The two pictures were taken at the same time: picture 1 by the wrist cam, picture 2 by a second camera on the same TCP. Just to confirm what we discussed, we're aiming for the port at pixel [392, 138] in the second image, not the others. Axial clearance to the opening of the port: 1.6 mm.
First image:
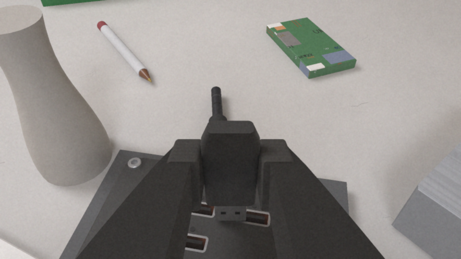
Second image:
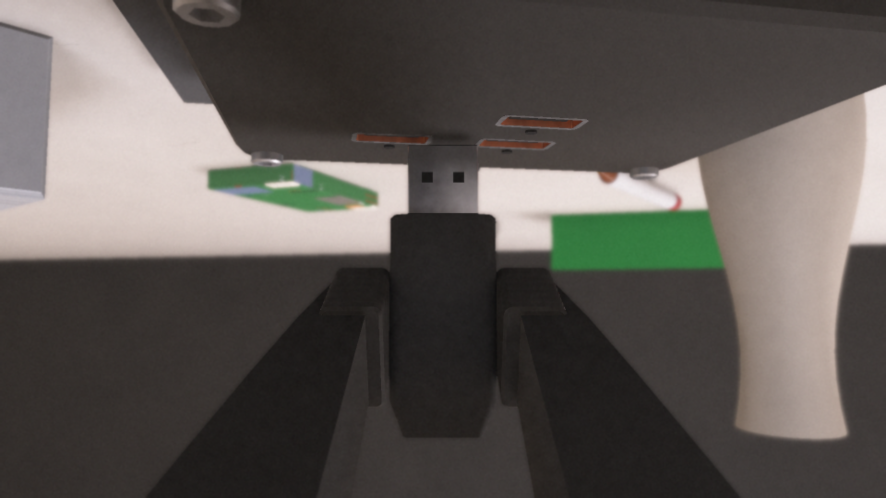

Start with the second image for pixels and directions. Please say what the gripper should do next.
Turn the held flash drive 10° clockwise, as seen from its tail end. Shift the held flash drive 9 mm left and 1 mm to the far side. Then push it straight in.
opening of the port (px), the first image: [252, 217]
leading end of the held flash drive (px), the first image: [230, 215]
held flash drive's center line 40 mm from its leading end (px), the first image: [230, 147]
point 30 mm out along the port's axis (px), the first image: [256, 170]
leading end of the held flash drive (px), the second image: [442, 147]
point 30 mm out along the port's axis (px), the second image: [391, 311]
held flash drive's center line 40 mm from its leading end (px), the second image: [442, 381]
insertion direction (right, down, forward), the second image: [0.00, -1.00, 0.08]
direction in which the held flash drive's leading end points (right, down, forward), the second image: [0.00, -1.00, 0.08]
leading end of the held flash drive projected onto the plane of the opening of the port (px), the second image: [442, 138]
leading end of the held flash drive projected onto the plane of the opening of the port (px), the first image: [230, 217]
